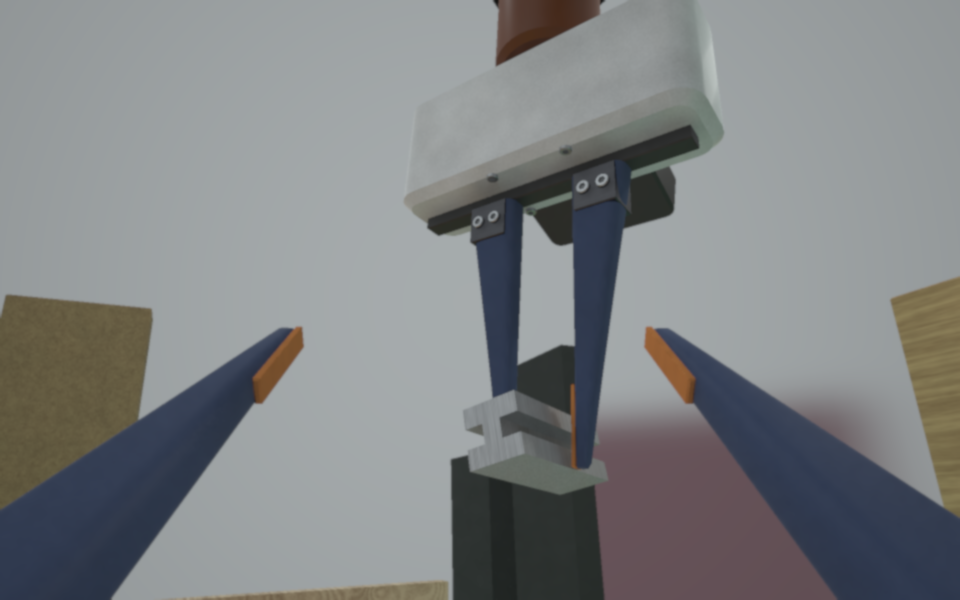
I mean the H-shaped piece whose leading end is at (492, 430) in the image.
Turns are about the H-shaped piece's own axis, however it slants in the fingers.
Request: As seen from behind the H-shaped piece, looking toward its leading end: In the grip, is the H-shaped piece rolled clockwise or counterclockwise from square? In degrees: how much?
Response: 12.4 deg clockwise
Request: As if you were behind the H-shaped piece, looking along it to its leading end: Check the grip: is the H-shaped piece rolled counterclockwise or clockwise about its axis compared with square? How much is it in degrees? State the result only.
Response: 12.4 deg clockwise
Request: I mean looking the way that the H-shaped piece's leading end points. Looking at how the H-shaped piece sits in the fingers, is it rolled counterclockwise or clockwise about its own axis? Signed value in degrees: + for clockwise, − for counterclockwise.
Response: +12.4
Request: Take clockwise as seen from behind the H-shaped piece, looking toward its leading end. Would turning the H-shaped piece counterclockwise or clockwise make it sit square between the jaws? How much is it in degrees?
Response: 12.4 deg counterclockwise
